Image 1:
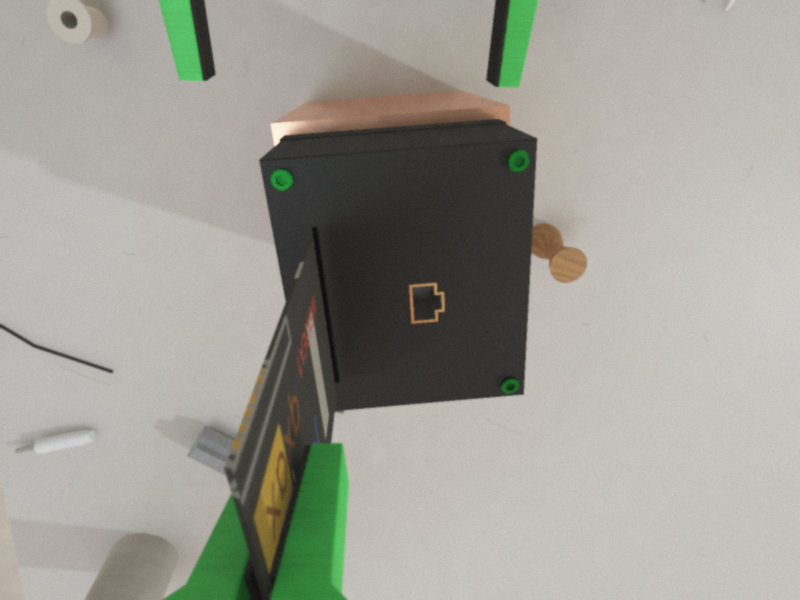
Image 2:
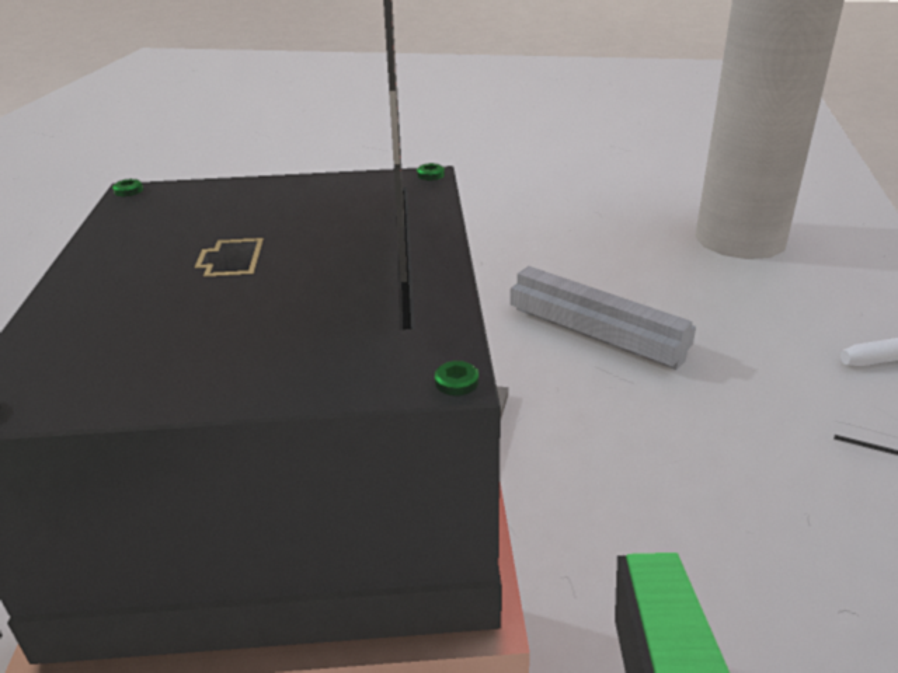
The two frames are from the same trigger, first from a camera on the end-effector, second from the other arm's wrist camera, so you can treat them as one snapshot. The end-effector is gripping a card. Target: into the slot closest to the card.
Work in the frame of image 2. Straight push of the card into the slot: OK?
Yes. It's lined up and straight, so push it straight in.
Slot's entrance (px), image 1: (326, 311)
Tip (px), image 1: (324, 323)
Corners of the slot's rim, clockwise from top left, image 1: (311, 231), (316, 231), (338, 380), (334, 381)
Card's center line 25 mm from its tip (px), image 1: (315, 370)
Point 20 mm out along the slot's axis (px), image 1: (320, 344)
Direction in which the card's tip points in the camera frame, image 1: [-0.05, -0.43, 0.90]
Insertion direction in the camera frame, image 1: [-0.05, -0.43, 0.90]
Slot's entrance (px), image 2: (403, 247)
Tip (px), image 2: (401, 207)
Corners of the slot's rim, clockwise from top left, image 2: (398, 190), (404, 190), (411, 324), (402, 324)
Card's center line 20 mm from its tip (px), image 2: (394, 94)
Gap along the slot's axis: 7.9 mm
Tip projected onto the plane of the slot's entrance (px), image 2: (403, 247)
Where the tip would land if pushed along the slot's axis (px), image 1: (326, 311)
